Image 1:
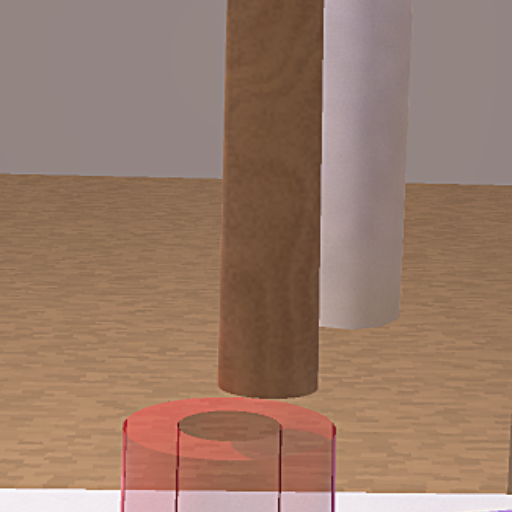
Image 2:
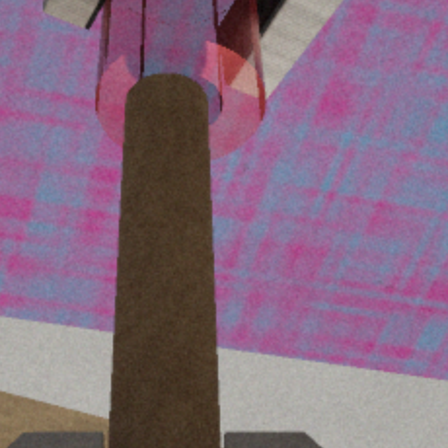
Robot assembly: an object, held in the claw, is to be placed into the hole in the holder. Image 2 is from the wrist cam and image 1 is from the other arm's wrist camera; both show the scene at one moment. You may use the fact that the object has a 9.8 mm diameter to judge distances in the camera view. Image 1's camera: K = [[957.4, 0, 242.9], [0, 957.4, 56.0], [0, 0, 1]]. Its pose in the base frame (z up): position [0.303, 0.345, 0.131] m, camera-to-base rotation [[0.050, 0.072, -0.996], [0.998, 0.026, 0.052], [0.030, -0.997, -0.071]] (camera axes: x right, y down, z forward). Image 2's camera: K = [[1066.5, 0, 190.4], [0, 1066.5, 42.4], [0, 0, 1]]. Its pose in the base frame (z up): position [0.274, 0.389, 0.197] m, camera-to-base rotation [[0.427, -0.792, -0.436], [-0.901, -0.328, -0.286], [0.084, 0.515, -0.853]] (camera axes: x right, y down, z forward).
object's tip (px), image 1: (267, 385)
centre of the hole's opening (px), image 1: (229, 425)
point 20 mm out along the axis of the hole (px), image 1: (234, 224)
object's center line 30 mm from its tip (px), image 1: (273, 79)
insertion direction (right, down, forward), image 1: [-0.02, 1.00, -0.09]
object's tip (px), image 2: (166, 103)
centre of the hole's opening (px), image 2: (180, 104)
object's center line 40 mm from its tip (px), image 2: (164, 406)
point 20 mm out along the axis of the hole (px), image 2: (181, 228)
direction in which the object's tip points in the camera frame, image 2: [-0.01, -0.63, 0.77]
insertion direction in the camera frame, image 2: [-0.01, -0.63, 0.77]
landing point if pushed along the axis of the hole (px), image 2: (166, 77)
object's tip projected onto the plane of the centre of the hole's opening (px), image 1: (266, 435)

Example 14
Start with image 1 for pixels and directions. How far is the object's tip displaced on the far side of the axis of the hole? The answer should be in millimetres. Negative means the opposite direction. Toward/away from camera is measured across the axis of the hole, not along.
-3.1

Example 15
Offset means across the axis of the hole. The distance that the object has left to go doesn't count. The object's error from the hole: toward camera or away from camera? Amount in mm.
Toward camera, 3.1 mm.

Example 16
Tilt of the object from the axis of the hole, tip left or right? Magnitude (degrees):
0°

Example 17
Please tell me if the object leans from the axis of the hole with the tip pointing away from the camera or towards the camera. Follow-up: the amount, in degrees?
0°

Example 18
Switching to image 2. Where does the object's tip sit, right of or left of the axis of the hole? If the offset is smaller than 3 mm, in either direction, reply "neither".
neither
